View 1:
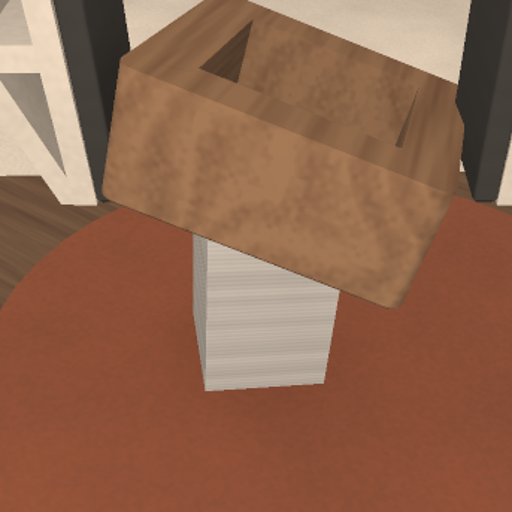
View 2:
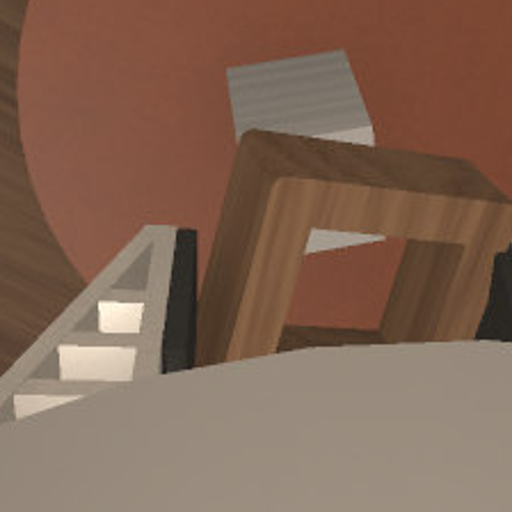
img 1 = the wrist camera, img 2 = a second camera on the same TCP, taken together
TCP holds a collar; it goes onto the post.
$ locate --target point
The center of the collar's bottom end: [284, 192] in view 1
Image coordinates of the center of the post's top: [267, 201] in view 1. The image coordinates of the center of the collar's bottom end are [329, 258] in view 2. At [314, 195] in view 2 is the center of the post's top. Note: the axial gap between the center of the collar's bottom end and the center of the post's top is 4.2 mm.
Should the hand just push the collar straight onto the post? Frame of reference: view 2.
Not yet. Tilt the collar's tail end 12° left, pivoting on its leading end. Twist it 24° counterclockwise, as seen from its tail end. Shift the collar 5.3 mm toward the camera. Then push it straight on.
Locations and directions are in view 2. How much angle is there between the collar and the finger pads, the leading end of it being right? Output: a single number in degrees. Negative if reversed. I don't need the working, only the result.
-17
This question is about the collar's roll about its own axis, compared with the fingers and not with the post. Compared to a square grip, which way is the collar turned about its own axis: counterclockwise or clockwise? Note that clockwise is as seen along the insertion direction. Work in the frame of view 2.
Clockwise
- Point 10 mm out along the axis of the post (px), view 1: [275, 106]
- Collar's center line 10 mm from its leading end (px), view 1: [317, 88]
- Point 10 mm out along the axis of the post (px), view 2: [327, 246]
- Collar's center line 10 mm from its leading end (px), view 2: [363, 307]
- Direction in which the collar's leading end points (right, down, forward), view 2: [-0.37, -0.49, 0.79]
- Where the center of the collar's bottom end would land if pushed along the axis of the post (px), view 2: [324, 237]
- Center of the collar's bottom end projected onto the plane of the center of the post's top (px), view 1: [280, 230]
